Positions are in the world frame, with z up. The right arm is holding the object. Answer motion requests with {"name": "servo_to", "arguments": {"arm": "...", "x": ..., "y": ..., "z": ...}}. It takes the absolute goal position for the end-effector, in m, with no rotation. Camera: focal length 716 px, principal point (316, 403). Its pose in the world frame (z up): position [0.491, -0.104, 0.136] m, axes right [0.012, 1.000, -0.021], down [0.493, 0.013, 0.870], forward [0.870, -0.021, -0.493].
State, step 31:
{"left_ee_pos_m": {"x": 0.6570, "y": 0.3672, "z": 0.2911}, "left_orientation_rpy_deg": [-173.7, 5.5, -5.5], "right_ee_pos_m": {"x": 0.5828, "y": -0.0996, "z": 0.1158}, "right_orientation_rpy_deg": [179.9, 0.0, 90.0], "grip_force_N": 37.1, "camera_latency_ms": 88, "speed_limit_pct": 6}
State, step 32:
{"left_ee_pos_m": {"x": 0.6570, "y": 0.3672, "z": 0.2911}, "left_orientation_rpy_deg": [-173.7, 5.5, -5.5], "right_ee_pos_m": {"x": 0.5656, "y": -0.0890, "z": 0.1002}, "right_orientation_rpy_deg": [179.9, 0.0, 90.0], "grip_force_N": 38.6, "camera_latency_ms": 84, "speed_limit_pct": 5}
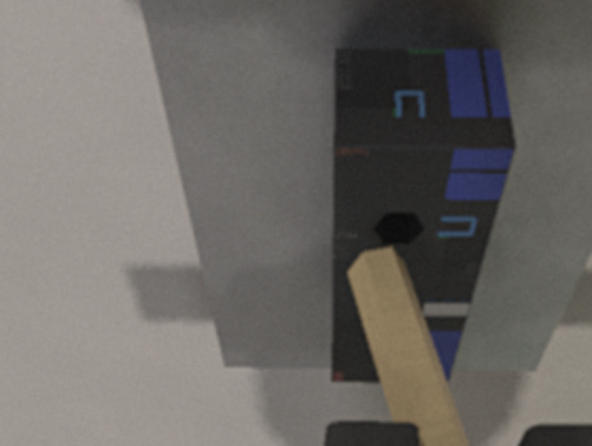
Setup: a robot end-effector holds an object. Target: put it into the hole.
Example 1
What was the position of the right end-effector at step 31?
{"x": 0.5828, "y": -0.0996, "z": 0.1158}

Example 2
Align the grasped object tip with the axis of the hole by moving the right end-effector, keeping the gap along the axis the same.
{"name": "servo_to", "arguments": {"arm": "right", "x": 0.5732, "y": -0.0847, "z": 0.1002}}
